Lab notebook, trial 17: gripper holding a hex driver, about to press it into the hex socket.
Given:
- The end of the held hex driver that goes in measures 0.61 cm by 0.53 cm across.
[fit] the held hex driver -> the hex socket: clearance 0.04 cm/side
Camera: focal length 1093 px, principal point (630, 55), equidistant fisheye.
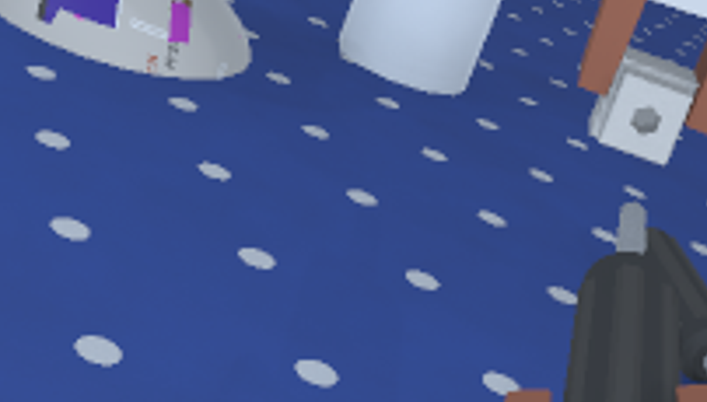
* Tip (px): (632, 212)
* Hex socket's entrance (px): (645, 120)
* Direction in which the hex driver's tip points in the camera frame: [0.03, -0.31, 0.95]
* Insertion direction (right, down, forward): [-0.03, -0.21, 0.98]
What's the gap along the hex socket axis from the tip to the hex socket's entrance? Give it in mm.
Can't tell exactly from this far: probably 0 to 20 mm. A closer look would settle it.
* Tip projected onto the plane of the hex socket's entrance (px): (632, 210)
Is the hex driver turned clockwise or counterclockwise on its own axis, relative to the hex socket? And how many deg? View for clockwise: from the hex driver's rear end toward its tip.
Unclear from this view: probably between 4° counterclockwise and 36° counterclockwise. I'd look again from closer, or from another side.
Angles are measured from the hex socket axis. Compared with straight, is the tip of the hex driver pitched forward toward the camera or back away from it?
The tip is pitched forward toward the camera.
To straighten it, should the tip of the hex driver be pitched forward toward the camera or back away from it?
The tip should be pitched back away from the camera.
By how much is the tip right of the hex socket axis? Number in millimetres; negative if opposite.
-5.5
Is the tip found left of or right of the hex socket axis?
Left
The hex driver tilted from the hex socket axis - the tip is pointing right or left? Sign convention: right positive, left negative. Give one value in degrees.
+4
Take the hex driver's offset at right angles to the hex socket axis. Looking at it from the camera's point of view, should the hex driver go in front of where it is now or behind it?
front
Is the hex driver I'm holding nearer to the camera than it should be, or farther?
It's farther than it should be.
